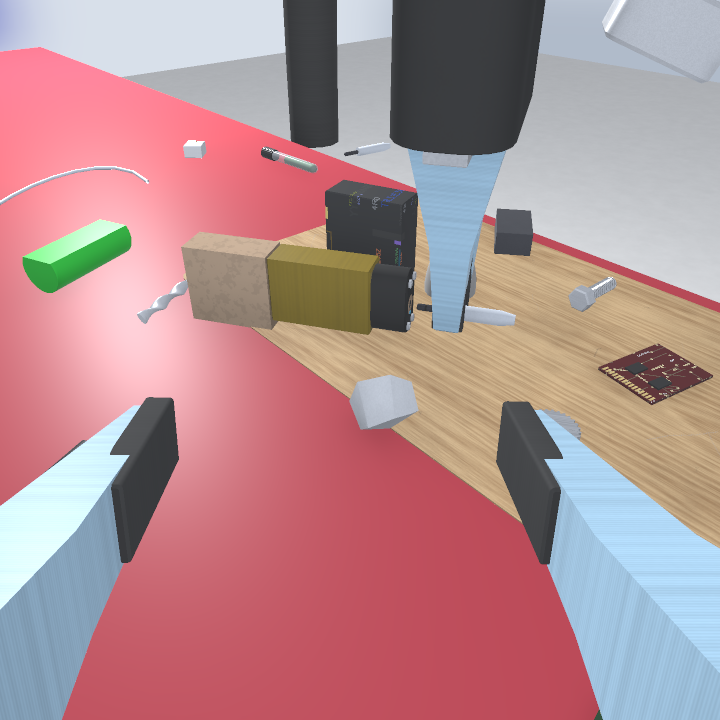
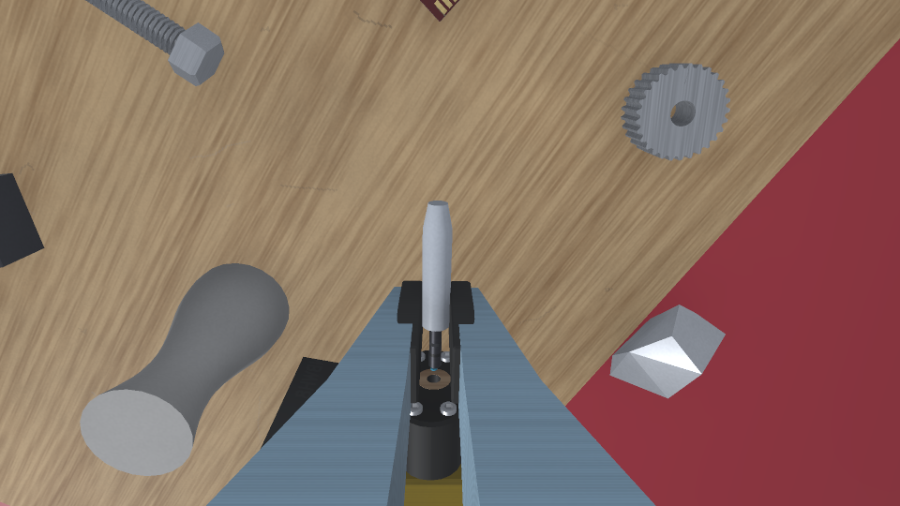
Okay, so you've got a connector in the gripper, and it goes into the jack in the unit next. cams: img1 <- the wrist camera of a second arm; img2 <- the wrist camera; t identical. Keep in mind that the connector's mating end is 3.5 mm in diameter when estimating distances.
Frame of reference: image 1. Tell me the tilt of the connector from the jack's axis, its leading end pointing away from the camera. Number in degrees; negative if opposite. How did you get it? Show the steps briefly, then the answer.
If it were straight, the connector would be seen about 81° from end-on
It's seen about 80° from end-on
Its tail end leans 81 - 80 = 1° nearer to the camera, so its leading end points further from the camera
=> +1
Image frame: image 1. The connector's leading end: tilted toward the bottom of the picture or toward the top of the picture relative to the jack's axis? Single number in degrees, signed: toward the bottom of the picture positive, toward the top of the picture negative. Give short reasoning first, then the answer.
Leading end at (417, 306)
30 mm back along its center line: (476, 314)
If it were straight, that would be at (476, 314)
The difference has a component of 0.1 px toward the top of the picture
At about 2.01 px/mm, that's 0.1 / 2.01 = 0.0 mm
Its tail end leans asin(0.0 / 30) = 0° that way
=> 0
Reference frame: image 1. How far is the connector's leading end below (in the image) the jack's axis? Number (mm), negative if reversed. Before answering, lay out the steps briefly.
Leading end at (417, 306), jack at (410, 304)
Gap along the axis ≈ 3.9 mm
Pushed straight in, it lands at (409, 305)
Its miss has a component of 1.4 px toward the bottom of the picture
Scale that way ≈ 1.96 px/mm
Offset = 1.4 / 1.96 = 0.7 mm
=> +0.7
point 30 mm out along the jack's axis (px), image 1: (468, 312)
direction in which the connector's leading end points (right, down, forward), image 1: [-0.96, -0.16, 0.25]
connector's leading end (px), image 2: (434, 366)
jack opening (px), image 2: (433, 378)
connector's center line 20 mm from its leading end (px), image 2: (436, 305)
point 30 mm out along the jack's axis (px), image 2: (434, 285)
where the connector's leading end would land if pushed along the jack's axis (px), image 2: (434, 377)
